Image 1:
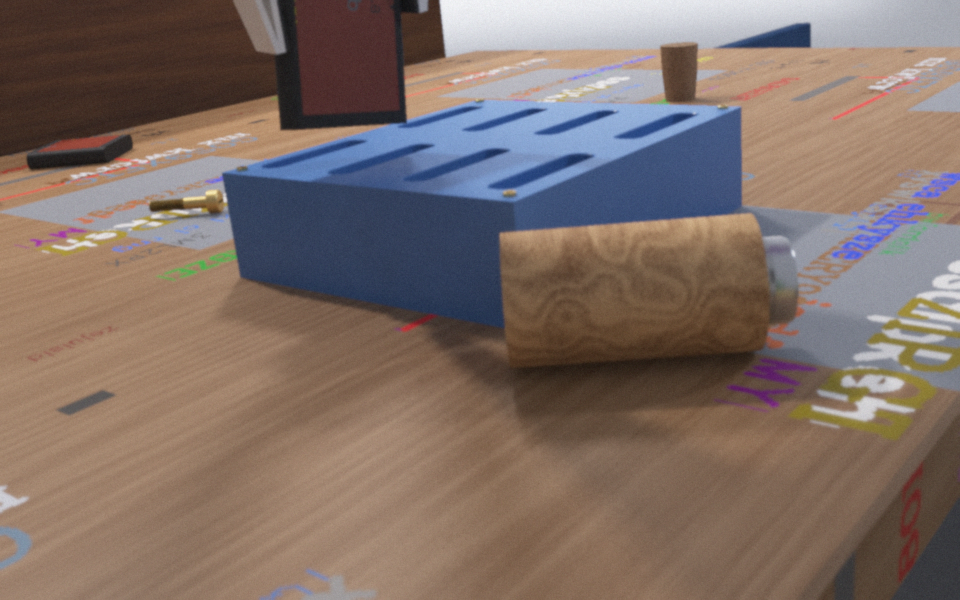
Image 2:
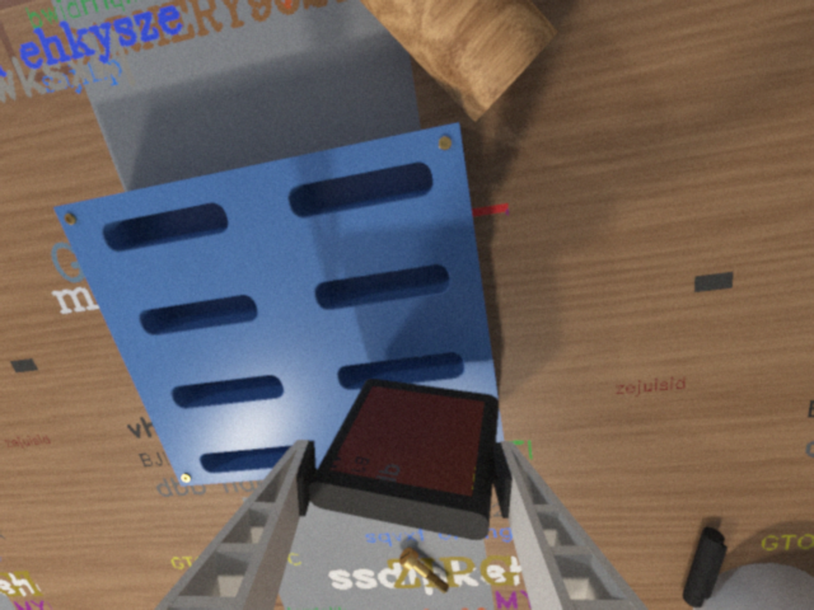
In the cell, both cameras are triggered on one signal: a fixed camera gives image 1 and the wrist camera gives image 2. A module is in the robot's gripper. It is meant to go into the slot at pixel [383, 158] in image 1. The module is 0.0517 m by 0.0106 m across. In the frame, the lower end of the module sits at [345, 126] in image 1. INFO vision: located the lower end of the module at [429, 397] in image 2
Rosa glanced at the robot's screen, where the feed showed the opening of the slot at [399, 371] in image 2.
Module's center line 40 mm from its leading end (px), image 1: [338, 13]
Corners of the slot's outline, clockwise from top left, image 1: [322, 172], [417, 143], [439, 144], [344, 174]
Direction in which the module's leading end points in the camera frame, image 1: [0.04, 0.98, 0.19]
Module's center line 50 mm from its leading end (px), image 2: [395, 506]
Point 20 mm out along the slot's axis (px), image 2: [392, 399]
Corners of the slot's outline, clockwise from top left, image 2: [335, 367], [461, 351], [465, 376], [341, 390]
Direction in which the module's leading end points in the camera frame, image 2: [0.23, -0.42, 0.88]
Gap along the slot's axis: 0.0141 m
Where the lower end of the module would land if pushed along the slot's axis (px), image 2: [431, 378]
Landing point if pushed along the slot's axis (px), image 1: [351, 164]
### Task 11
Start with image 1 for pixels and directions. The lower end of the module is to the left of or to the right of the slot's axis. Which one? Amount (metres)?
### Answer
Left, 0.0121 m
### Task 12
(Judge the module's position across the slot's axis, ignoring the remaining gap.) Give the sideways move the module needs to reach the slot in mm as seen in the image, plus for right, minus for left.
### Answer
+12.1 mm
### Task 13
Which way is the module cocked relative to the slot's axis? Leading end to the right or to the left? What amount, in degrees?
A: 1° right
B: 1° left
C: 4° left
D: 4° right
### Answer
C
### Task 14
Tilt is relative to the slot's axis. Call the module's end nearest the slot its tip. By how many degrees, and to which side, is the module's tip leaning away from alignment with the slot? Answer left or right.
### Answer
4 degrees, left
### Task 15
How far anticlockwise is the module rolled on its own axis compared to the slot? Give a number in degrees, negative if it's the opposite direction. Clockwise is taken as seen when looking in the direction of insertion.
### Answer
-11
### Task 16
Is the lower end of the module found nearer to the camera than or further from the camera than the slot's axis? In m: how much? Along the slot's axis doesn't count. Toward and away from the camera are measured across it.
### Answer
Nearer, 0.0054 m
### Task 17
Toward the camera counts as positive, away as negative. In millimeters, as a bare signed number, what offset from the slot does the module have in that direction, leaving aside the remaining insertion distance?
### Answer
5.4
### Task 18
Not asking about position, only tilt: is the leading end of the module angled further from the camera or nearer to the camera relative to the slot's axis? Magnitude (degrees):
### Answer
Nearer, 8°
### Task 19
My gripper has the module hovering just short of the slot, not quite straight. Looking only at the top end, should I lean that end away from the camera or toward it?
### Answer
Toward the camera.
